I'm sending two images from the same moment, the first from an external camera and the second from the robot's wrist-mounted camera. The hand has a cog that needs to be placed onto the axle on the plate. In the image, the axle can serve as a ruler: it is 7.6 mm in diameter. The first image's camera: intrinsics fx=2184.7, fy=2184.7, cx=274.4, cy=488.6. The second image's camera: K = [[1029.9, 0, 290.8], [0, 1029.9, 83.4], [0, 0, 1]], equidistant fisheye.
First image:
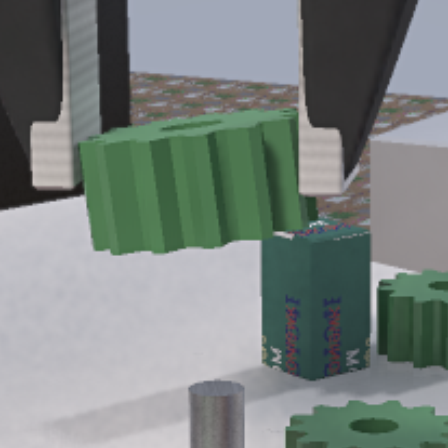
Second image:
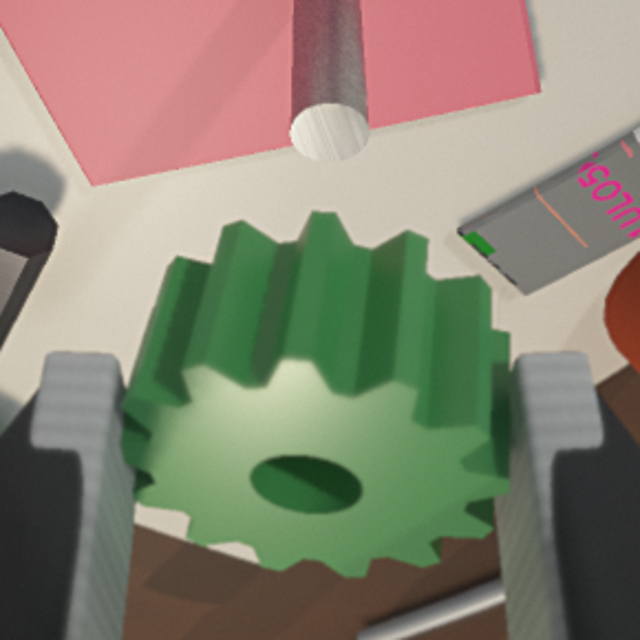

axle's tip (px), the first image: x=216, y=388
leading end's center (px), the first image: x=205, y=233
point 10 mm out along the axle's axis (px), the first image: x=215, y=317
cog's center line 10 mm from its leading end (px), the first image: x=195, y=157
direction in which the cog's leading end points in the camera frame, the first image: [0.13, 0.96, 0.25]
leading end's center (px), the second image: x=329, y=343
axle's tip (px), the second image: x=330, y=133
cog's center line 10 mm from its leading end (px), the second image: x=313, y=440
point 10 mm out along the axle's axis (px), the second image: x=331, y=208
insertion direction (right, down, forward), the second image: [0.01, -0.63, 0.77]
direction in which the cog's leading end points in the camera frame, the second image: [0.14, -0.58, 0.80]
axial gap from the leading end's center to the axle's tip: 22.4 mm
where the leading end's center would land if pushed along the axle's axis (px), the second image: x=326, y=158
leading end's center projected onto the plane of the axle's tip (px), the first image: x=209, y=395
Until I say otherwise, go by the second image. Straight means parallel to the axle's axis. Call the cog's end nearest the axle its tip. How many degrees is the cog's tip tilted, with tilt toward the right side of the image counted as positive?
7°
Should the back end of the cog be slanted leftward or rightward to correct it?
It should be slanted rightward.
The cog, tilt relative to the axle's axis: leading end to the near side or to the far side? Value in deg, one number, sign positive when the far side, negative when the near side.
4
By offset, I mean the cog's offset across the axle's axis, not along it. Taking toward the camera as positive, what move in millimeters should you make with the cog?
3.3 mm
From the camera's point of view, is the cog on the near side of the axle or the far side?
The far side.
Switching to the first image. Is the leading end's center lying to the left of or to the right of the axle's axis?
left
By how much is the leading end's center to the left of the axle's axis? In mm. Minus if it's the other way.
1.0
